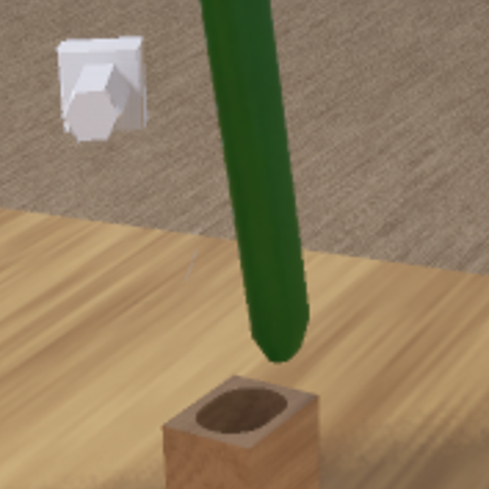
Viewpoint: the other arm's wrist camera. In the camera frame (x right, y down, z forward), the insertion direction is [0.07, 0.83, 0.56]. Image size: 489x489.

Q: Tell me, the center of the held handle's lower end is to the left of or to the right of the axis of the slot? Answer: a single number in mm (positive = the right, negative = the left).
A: +5.9
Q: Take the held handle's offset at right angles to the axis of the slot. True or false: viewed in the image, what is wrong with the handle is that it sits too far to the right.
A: True
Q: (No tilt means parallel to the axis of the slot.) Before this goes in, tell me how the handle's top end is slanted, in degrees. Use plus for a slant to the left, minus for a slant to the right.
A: +7°
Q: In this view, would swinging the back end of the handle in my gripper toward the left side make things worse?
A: Yes
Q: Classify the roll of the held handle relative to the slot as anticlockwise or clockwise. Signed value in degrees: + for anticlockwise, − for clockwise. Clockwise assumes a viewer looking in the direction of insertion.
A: +4
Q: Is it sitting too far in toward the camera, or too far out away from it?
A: Too far out away from it
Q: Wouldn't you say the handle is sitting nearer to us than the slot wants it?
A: No
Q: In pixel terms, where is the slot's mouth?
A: (241, 409)
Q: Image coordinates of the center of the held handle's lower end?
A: (284, 351)
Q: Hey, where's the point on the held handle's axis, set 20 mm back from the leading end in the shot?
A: (265, 212)
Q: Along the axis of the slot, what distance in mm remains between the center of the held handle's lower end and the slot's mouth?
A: 7.3 mm
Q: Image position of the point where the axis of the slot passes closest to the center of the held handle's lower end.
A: (240, 361)
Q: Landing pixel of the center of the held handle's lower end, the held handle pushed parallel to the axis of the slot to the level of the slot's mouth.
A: (285, 400)
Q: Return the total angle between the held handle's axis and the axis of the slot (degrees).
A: 8°
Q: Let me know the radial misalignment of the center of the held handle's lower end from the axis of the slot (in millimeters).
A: 6.5 mm
